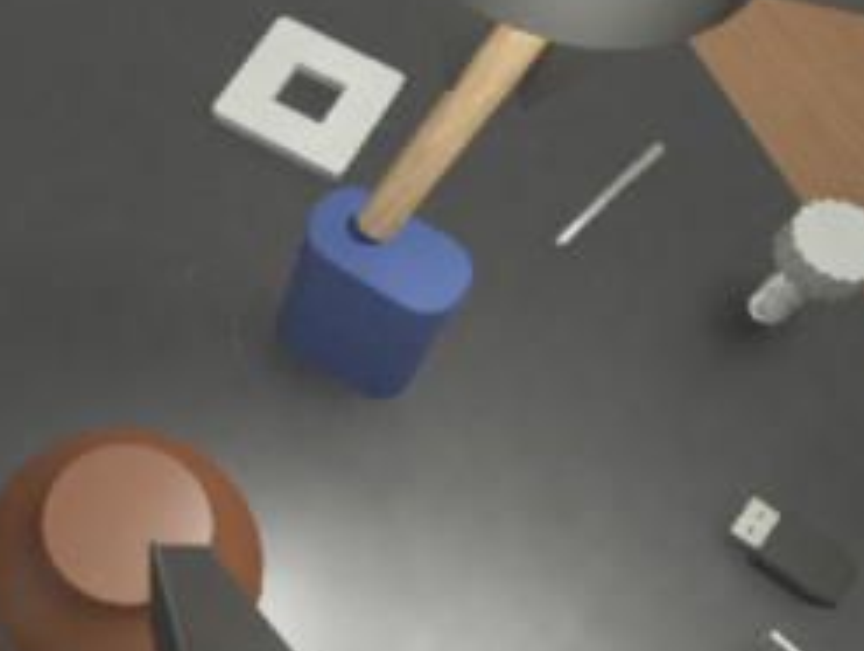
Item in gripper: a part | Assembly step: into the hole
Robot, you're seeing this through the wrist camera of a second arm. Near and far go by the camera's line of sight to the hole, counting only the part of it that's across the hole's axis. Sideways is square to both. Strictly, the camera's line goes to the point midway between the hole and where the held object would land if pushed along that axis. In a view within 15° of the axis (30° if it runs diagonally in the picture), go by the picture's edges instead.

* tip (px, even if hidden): (376, 222)
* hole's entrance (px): (367, 227)
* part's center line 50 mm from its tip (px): (466, 104)
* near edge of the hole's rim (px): (360, 244)
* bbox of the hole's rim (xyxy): [346, 209, 388, 245]
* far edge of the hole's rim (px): (374, 211)
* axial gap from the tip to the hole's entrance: 7.1 mm
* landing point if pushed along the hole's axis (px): (370, 237)
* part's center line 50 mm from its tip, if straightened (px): (429, 100)
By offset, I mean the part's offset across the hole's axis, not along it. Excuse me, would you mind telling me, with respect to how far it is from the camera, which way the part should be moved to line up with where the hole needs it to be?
Farther from the camera
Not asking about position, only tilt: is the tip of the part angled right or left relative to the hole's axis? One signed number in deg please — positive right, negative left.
-10
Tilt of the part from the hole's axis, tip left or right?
left
